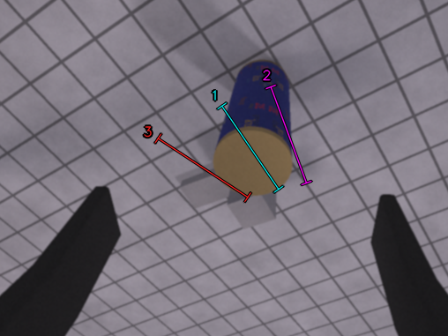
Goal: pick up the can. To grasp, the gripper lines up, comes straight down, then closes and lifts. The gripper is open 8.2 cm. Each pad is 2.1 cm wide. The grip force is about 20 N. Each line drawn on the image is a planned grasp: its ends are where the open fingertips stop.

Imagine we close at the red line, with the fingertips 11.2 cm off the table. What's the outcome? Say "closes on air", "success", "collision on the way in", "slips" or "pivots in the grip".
closes on air
